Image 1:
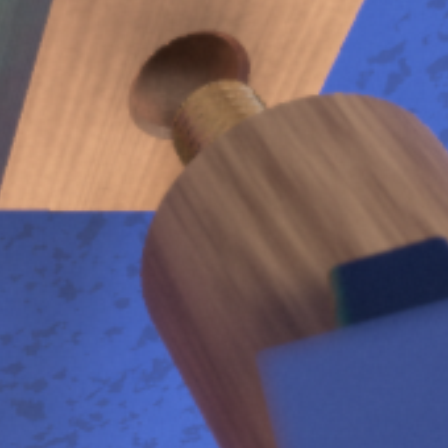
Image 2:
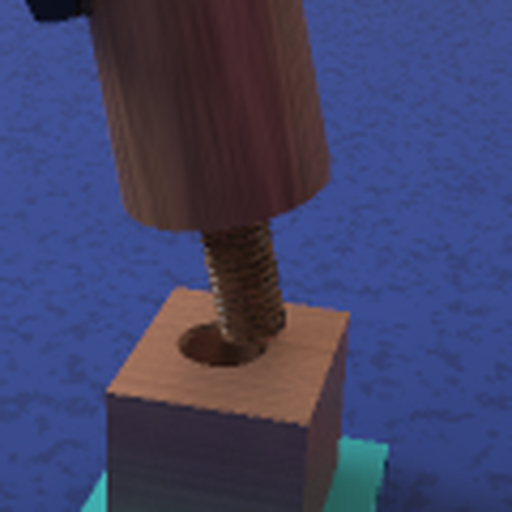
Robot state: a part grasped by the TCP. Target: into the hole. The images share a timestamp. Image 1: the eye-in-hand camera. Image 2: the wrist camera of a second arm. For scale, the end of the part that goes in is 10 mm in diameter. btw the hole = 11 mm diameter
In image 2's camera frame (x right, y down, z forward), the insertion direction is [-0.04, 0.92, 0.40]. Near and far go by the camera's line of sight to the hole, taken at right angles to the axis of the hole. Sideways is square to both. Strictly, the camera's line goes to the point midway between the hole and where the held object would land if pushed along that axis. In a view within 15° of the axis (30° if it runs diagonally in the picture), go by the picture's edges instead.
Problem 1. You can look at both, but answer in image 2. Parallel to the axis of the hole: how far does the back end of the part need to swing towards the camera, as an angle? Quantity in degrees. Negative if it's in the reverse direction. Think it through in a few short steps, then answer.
If it were straight, the part would be seen about 61° from end-on
It's seen about 59° from end-on
Its back end leans 61 - 59 = 2° nearer to the camera, so its tip points further from the camera
Final answer: -2
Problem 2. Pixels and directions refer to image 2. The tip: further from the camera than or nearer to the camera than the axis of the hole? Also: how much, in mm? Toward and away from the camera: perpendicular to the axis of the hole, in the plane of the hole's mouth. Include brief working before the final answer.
Image 2: tip at (253, 328), hole at (222, 344)
Image 1: tip at (216, 123), hole at (188, 87)
Let g be the gap along the axis, d the offset away from image 2's camera, and s the offset to the right in image 2
s ≈ 4.3 mm
In image 2 it looks 2.4 mm out along the axis: 0.87 g + 0.49 d - 0.01 s = 2.4
In image 1 it looks 0.7 mm across the axis (right is positive): 0.88 d - 0.47 s = 0.7
Solving: g = 1.1 mm, d = 3.1 mm
Final answer: further, 3.1 mm
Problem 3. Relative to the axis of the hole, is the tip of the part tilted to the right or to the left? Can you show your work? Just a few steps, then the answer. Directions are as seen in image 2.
Tip at (253, 328)
30 mm back along its center line: (218, 137)
If it were straight, that would be at (261, 131)
The difference has a component of 42.5 px to the left
At about 7.47 px/mm, that's 42.5 / 7.47 = 5.7 mm
Its back end leans asin(5.7 / 30) = 11° that way, so its tip points to the right
Final answer: right
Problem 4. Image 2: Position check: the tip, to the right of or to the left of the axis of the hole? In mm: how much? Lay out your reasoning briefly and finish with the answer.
Tip at (253, 328), hole at (222, 344)
Gap along the axis ≈ 1.0 mm
Pushed straight in, it lands at (252, 334)
Its miss has a component of 30.4 px to the right
Scale that way ≈ 7.0 px/mm
Offset = 30.4 / 7.0 = 4.3 mm
Final answer: right, 4.3 mm
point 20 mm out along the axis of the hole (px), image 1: (258, 220)
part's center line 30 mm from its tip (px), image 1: (322, 285)
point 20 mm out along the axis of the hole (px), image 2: (226, 214)
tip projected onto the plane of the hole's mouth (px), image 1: (213, 117)
